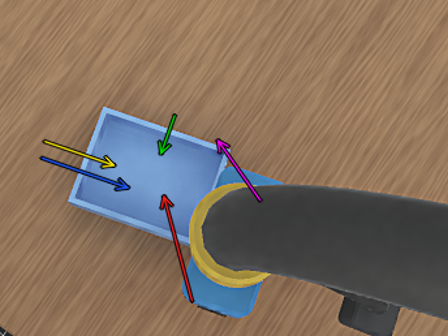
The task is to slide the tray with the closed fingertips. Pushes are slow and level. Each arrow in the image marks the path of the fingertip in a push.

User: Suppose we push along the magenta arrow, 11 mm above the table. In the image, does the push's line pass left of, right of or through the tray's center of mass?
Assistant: Right of it

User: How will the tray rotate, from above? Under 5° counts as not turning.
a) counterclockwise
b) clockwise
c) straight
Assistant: a
